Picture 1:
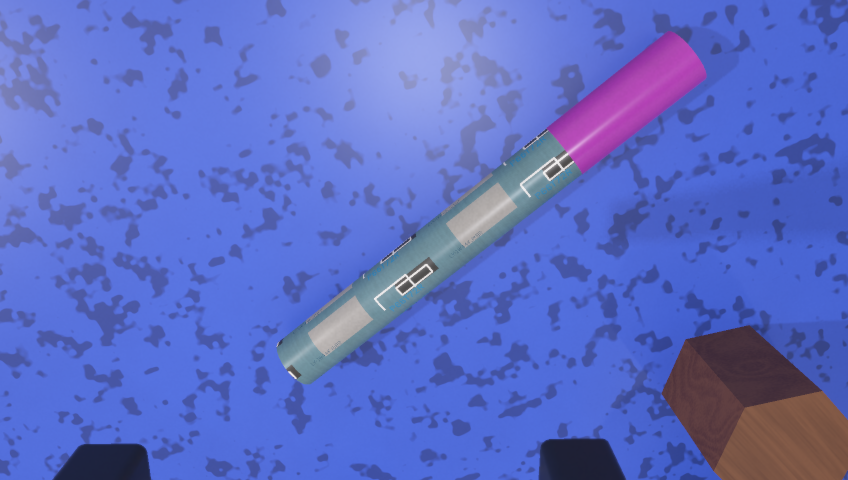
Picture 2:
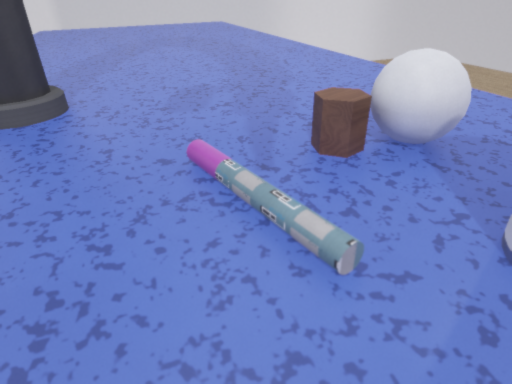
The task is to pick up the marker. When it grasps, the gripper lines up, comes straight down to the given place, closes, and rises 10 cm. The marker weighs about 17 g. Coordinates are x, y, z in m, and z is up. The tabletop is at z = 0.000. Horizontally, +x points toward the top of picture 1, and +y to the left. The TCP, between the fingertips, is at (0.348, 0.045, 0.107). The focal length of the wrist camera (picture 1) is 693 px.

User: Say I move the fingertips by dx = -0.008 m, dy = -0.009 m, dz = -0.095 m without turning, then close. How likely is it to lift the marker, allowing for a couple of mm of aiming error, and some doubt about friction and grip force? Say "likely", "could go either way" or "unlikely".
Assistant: unlikely

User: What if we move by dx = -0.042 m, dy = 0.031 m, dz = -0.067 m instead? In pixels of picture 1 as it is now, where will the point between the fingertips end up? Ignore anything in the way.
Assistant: (253, 450)
